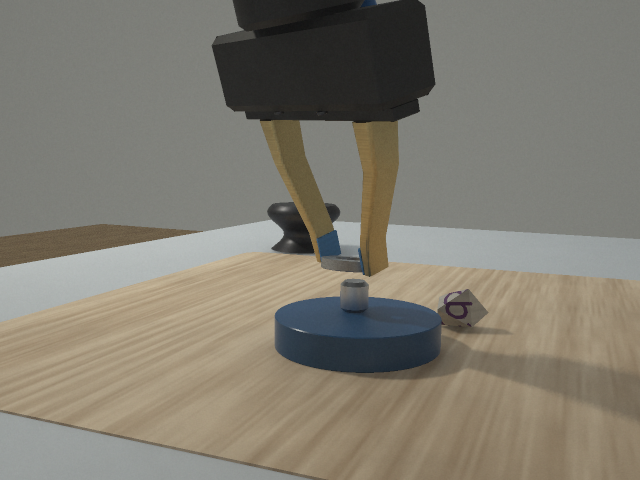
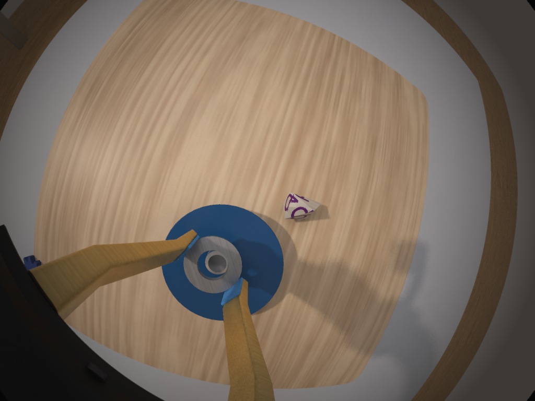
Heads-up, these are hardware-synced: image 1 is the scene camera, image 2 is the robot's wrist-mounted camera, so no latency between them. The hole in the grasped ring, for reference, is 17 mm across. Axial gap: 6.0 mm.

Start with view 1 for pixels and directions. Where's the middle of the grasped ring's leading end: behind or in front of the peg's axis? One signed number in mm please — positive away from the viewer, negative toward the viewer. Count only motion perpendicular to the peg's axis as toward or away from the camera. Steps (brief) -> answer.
View 1: leading end at (351, 268), peg at (354, 280)
View 2: leading end at (213, 263), peg at (217, 263)
Let g be the gap along the axis, d the offset away from view 1's camera, and s the offset to the right in view 1
s ≈ -2.0 mm
In view 1 it looks 6.2 mm out along the axis: 0.98 g + 0.19 d = 6.2
In view 2 it looks 0.4 mm out along the axis: 0.29 g - 0.93 d - 0.23 s = 0.4
Solving: g = 6.0 mm, d = 1.9 mm
Answer: 1.9

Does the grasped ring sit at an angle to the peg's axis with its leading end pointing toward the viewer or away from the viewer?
toward

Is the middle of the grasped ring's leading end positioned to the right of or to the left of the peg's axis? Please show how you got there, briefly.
Leading end at (351, 268), peg at (354, 280)
Gap along the axis ≈ 6.0 mm
Pushed straight on, it lands at (350, 279)
Its miss has a component of 3.8 px to the left
Scale that way ≈ 1.89 px/mm
Offset = 3.8 / 1.89 = 2.0 mm
Answer: left
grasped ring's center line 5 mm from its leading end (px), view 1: (351, 259)
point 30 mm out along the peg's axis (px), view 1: (355, 224)
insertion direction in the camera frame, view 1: [-0.01, 0.99, 0.13]
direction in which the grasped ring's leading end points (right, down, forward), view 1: [-0.06, 1.00, 0.06]
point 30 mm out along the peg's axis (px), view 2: (214, 281)
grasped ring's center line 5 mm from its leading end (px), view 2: (212, 265)
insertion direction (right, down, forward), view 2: [-0.19, 0.02, 0.98]
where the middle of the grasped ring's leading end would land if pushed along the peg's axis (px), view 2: (213, 260)

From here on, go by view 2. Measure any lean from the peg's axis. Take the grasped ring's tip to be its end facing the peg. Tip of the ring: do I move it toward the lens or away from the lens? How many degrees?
Toward the lens, 5°

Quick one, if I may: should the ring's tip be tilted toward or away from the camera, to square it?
Toward

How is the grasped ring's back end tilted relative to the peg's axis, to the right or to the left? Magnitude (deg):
1 deg right

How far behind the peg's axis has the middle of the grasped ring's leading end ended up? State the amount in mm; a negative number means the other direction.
-1.3
